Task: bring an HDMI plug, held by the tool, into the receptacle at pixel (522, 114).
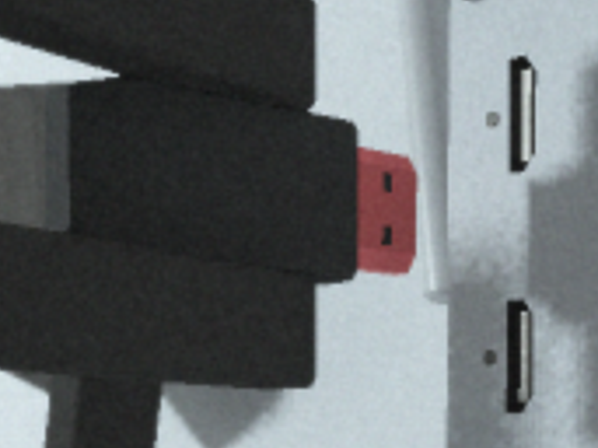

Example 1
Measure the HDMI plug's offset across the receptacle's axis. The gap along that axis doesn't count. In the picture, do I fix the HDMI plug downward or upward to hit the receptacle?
Fix it upward in the picture.
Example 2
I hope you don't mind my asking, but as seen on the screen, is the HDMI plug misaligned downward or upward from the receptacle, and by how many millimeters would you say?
Downward, 14.9 mm
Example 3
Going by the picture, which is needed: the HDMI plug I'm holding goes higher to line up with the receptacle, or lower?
higher
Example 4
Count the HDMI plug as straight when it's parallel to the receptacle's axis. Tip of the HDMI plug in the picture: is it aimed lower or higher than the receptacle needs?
higher
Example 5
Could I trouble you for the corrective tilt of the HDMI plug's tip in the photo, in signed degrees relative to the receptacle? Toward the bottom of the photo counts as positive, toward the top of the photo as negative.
+1.6°
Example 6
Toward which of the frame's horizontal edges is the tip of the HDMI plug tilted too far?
Toward the top edge
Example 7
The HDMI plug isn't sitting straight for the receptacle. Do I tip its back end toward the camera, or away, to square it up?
Toward
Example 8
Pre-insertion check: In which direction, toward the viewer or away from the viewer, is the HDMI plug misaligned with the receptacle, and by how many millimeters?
Away from the viewer, 2.7 mm
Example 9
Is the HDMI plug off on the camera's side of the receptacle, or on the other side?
the other side
